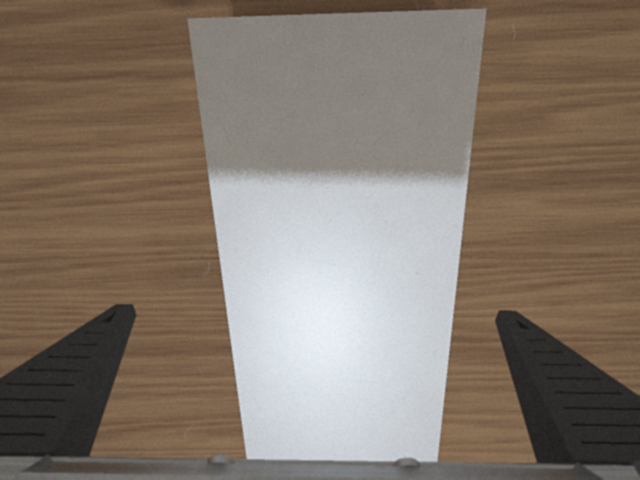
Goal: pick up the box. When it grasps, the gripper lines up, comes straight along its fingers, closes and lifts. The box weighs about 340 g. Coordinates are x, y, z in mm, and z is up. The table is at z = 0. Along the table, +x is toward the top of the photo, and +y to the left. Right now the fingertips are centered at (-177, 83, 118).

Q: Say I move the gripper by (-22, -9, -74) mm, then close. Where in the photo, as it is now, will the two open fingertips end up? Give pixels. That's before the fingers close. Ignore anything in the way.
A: (222, 260) and (451, 263)

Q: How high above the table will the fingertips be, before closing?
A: 44 mm

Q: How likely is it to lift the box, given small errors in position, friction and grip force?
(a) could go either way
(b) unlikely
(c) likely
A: c
